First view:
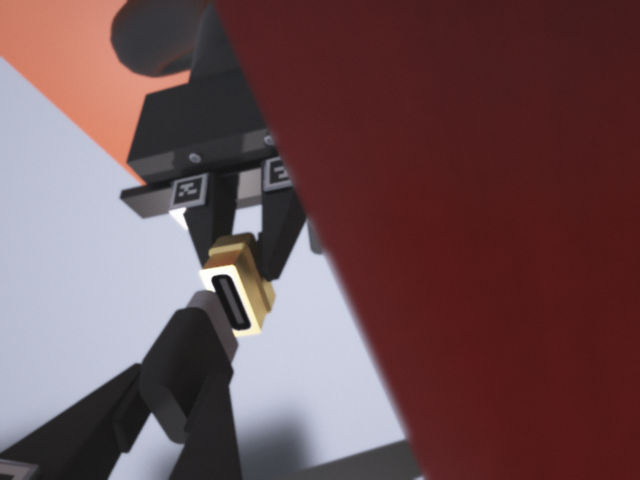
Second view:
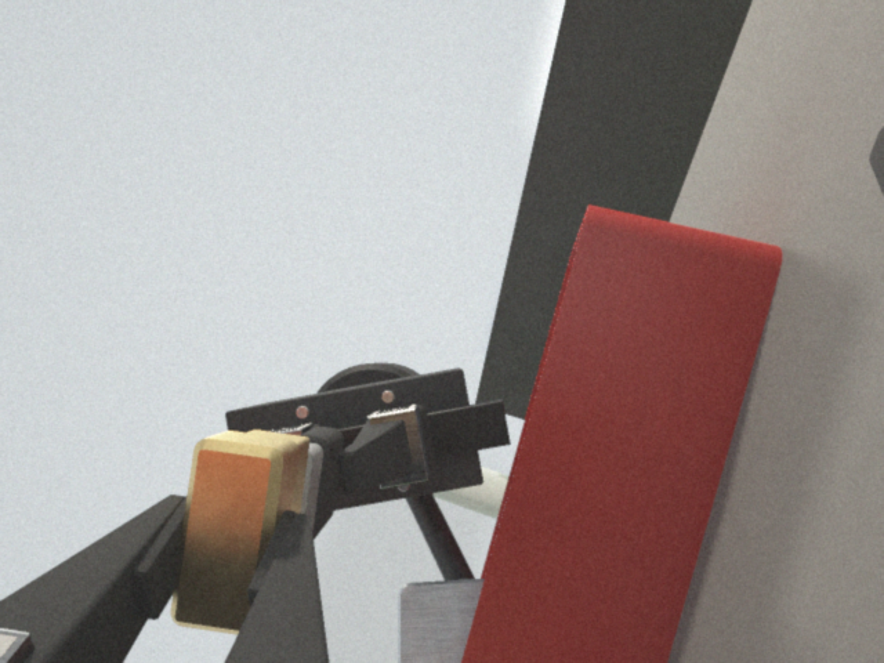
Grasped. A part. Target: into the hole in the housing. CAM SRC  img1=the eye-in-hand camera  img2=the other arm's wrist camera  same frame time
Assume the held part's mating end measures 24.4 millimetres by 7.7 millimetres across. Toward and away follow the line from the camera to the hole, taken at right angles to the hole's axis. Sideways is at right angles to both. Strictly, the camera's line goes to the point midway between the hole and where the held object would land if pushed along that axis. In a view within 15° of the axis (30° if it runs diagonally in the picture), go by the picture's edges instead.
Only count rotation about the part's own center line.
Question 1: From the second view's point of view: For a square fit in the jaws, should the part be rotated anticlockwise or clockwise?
anticlockwise
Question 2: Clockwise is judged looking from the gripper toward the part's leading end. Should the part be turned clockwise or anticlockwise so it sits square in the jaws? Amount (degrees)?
clockwise, 18°
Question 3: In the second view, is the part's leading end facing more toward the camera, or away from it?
toward
